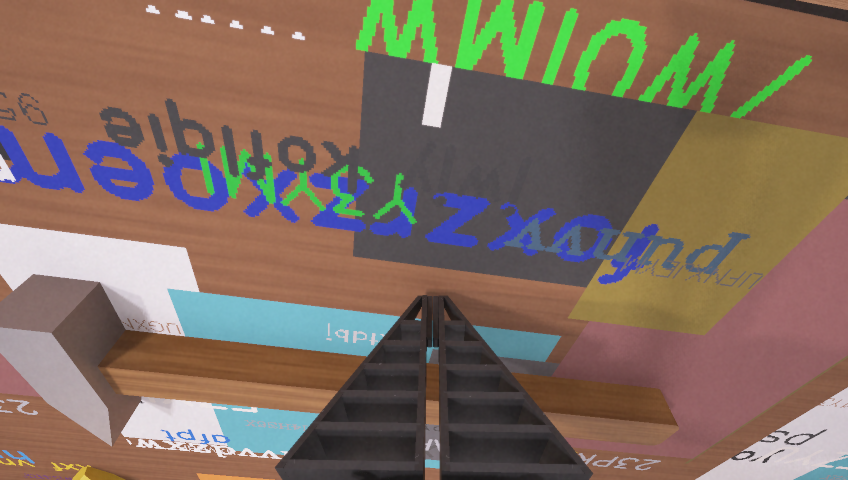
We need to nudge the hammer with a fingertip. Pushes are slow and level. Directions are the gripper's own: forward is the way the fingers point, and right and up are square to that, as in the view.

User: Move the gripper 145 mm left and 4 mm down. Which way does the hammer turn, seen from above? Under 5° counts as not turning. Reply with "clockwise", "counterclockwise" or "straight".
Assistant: counterclockwise
